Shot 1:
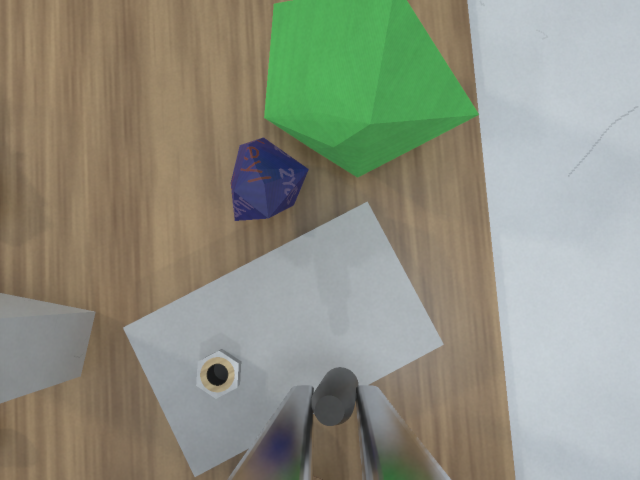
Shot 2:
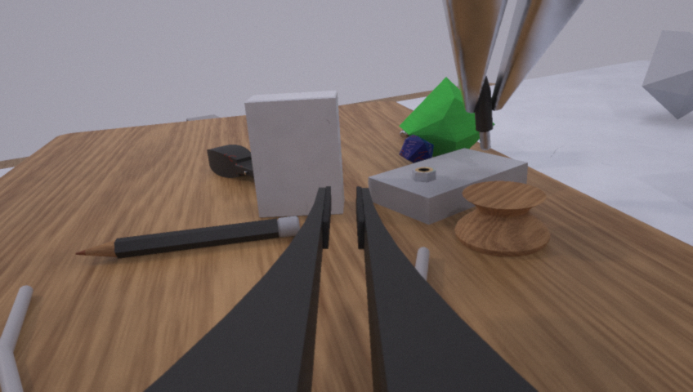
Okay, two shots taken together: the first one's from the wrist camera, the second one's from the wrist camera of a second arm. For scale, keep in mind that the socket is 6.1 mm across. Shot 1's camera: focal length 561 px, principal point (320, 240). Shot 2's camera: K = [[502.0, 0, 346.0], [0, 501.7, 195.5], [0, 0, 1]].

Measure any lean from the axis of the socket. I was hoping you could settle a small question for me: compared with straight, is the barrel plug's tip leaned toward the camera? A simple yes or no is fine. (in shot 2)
No
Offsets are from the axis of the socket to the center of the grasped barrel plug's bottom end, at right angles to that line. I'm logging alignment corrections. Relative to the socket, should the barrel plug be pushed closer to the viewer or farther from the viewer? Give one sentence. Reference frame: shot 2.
It should be pushed closer to the viewer.
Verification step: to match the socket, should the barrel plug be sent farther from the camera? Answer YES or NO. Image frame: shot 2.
NO
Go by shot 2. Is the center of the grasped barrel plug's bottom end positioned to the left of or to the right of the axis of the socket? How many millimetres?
32.2 mm right
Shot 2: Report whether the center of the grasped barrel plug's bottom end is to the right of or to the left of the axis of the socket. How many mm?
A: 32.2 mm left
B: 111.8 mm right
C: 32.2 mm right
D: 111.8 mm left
C
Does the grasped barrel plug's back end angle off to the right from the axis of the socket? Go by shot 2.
No
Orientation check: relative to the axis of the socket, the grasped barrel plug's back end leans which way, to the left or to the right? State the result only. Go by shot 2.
Left
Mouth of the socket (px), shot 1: (217, 374)
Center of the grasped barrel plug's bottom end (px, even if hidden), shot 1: (343, 378)
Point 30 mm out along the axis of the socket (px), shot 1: (193, 393)
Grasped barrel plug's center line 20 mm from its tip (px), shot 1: (337, 392)
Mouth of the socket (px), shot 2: (424, 169)
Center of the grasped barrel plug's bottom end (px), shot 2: (485, 148)
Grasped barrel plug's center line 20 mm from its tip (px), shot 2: (483, 112)
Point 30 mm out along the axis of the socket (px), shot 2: (423, 114)
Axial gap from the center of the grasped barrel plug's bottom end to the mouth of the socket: 7.9 mm
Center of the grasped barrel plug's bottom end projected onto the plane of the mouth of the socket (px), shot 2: (485, 163)
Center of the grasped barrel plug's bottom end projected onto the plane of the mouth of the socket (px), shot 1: (342, 374)
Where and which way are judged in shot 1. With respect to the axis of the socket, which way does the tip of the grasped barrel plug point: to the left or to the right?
Right
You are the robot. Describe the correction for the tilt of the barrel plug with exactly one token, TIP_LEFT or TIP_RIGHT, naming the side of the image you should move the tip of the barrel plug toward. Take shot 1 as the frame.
TIP_LEFT
